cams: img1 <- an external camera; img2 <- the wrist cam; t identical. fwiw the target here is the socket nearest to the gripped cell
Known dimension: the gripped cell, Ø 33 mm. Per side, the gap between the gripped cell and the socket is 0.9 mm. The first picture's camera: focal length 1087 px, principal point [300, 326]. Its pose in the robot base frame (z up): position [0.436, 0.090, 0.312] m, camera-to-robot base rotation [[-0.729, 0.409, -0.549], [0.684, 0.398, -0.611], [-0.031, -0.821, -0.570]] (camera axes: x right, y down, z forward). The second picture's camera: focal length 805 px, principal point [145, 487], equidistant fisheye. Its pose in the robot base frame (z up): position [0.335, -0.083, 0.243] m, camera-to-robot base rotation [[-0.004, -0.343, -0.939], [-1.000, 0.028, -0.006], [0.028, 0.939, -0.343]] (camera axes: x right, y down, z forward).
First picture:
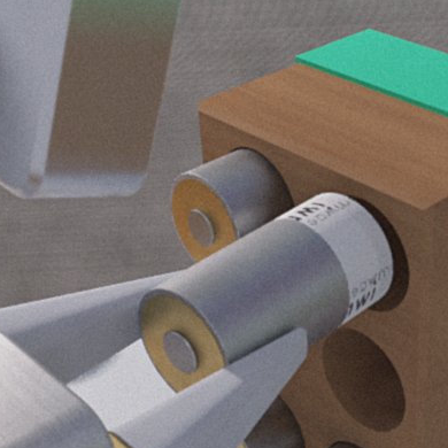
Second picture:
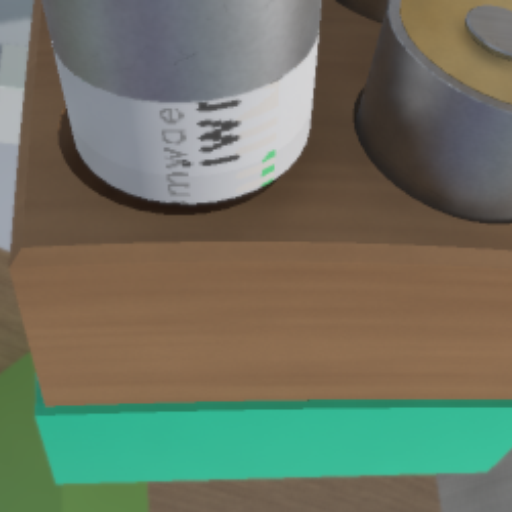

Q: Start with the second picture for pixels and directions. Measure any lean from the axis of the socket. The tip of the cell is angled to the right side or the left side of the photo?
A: It is angled to the right side.
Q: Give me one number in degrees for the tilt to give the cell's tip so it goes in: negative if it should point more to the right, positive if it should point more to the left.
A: +5°
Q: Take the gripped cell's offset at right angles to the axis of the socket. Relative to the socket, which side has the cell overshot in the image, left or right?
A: Right
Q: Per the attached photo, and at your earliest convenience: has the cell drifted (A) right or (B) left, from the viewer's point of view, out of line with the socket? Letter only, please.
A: A
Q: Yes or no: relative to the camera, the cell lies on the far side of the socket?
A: No
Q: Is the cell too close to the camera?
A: Yes.
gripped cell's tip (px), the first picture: [346, 248]
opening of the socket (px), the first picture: [362, 254]
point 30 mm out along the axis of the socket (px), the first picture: [282, 297]
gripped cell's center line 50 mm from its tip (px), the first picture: [215, 330]
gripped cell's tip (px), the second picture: [191, 117]
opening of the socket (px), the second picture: [176, 126]
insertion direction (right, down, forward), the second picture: [0.00, 0.34, 0.94]
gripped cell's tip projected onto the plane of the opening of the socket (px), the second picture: [189, 141]
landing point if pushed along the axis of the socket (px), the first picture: [358, 242]
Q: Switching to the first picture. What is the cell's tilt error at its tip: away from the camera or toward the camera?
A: The tip is off by 4° away from the camera.
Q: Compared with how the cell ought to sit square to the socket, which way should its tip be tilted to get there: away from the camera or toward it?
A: Toward it
